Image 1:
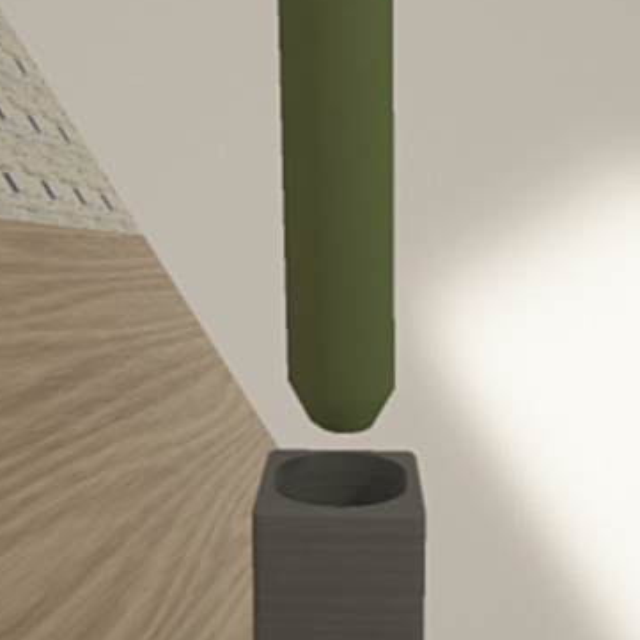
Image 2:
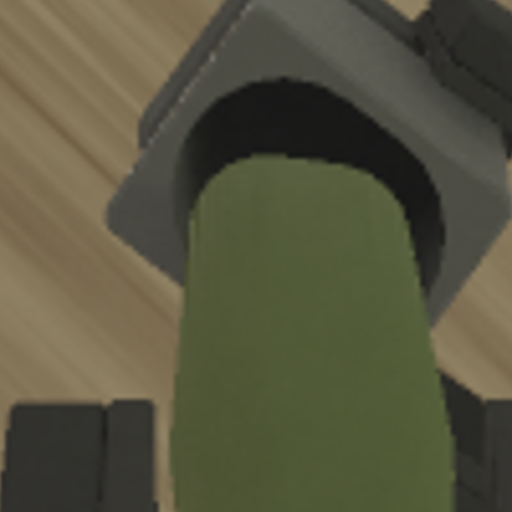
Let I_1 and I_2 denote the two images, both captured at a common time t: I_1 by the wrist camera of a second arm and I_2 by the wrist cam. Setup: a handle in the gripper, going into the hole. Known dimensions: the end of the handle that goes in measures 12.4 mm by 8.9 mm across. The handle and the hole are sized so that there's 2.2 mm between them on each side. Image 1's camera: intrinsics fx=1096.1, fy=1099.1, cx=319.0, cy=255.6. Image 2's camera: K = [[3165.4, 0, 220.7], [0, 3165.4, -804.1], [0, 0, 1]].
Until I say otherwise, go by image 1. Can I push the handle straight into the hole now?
No. Tilt the handle's back end 5° farther from the camera, pivoting on its leading end. Twist it 29° clockwise, as seen from its back end. Then push it straight in.

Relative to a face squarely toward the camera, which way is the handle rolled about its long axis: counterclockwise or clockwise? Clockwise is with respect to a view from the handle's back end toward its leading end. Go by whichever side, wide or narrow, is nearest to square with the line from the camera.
Counterclockwise
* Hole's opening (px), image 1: [340, 477]
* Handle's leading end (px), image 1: [340, 420]
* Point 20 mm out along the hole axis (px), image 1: [341, 277]
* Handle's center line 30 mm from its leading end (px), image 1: [336, 115]
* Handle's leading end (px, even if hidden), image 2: [298, 225]
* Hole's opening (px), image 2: [307, 213]
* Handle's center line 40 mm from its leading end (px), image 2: [310, 432]
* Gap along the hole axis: 5.7 mm
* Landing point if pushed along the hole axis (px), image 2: [302, 209]
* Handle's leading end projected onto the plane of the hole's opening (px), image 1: [340, 476]
